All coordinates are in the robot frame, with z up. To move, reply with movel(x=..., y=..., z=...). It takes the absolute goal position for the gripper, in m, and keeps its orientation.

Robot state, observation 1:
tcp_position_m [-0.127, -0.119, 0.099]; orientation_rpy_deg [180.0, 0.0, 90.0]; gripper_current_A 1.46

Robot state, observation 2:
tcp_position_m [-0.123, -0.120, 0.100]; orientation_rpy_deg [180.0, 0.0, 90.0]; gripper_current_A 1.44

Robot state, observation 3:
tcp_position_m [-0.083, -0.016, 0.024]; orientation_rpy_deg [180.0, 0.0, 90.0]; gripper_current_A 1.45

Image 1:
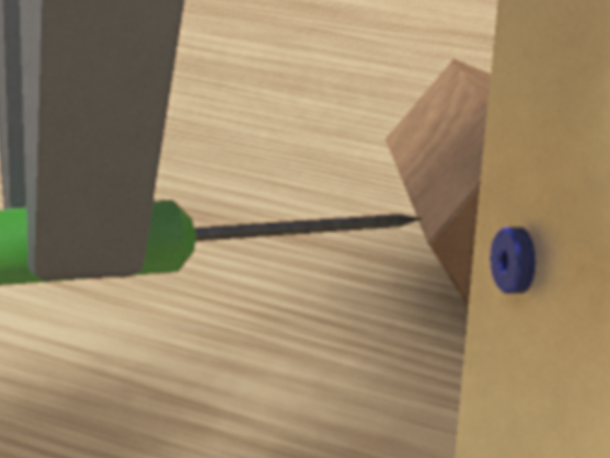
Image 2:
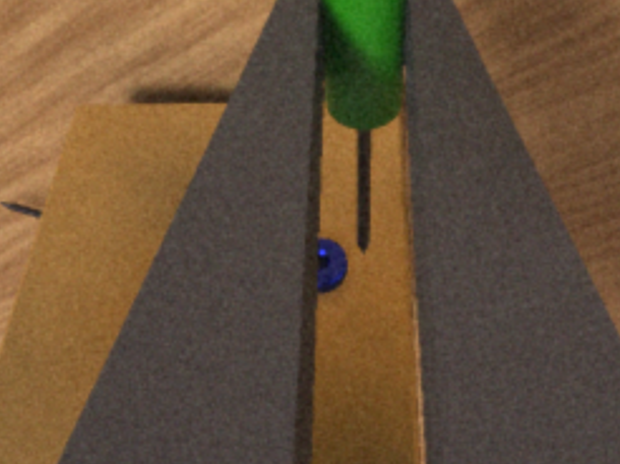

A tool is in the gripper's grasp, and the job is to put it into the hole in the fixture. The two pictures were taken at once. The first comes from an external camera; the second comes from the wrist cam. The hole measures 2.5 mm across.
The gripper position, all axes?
[-0.083, -0.016, 0.024]
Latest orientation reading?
[180.0, 0.0, 90.0]
